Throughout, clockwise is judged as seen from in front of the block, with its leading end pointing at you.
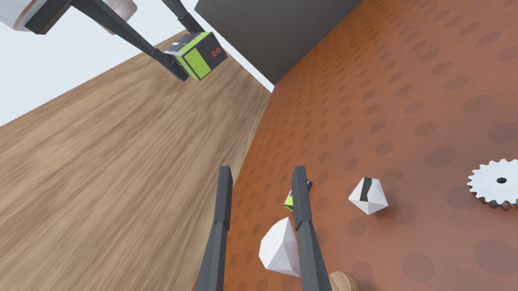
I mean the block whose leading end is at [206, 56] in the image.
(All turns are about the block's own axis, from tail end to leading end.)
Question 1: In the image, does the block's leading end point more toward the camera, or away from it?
toward
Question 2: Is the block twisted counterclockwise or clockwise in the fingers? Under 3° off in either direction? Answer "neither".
clockwise
